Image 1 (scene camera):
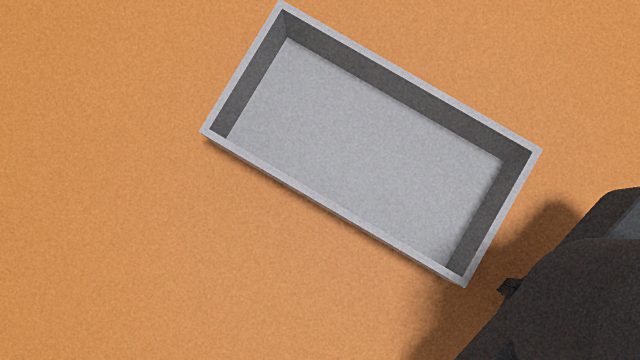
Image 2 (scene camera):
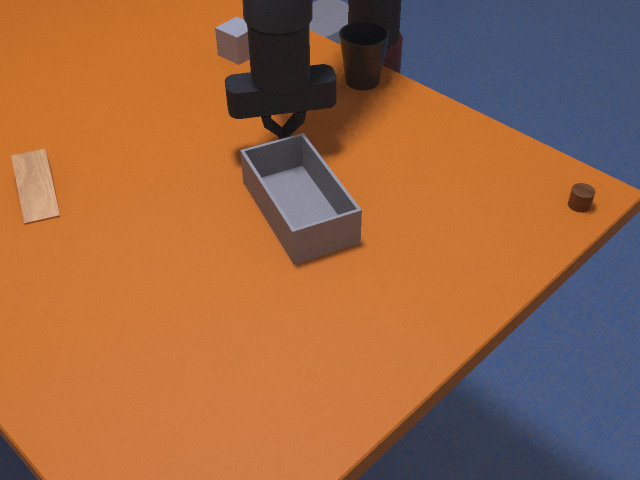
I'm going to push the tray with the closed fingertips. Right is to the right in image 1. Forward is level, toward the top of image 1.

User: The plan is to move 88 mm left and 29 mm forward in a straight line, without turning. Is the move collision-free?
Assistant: No.
